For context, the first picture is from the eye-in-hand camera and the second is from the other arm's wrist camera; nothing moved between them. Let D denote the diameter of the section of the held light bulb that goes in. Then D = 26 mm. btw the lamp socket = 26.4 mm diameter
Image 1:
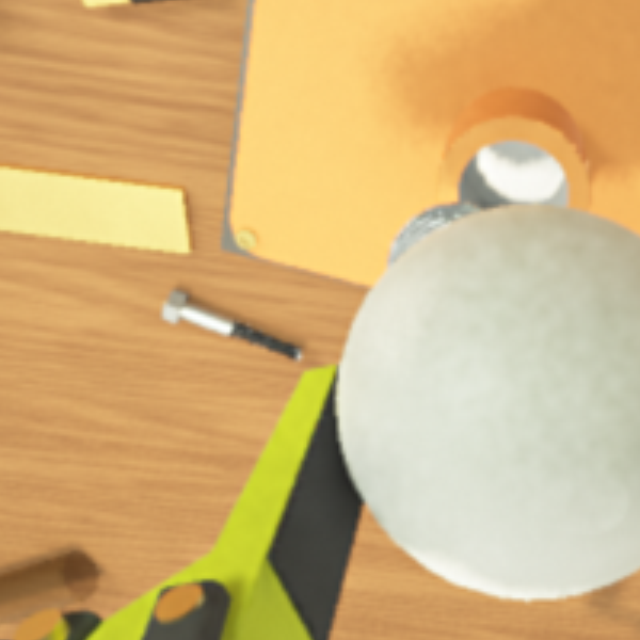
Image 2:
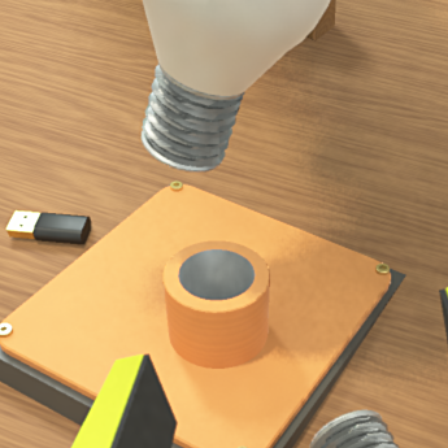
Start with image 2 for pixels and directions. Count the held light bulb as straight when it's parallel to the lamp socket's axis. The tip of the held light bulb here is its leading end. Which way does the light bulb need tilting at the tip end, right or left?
Right
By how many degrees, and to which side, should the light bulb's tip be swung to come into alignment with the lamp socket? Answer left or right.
17 degrees, right
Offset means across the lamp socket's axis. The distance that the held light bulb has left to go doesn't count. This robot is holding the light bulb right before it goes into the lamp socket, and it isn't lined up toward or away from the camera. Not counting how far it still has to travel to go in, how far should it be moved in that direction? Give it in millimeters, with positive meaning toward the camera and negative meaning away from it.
+6.1 mm
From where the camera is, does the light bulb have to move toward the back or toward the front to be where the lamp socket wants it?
front
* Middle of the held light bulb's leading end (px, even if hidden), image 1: [451, 265]
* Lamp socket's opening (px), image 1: [512, 196]
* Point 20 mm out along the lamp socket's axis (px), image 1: [510, 228]
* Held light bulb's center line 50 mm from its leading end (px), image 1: [519, 377]
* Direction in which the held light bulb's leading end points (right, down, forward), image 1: [-0.25, -0.43, 0.86]
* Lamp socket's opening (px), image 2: [216, 274]
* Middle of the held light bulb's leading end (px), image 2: [182, 148]
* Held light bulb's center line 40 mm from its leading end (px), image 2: [217, 19]
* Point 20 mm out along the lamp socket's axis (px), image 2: [215, 227]
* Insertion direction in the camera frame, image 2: [-0.04, 0.65, 0.76]
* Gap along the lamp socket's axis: 0.0454 m
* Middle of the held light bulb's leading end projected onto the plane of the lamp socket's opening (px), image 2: [189, 263]
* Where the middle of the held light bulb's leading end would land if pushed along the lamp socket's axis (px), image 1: [467, 185]
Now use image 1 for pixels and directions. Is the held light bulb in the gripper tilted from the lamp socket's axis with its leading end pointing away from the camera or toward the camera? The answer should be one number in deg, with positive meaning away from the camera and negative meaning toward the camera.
8
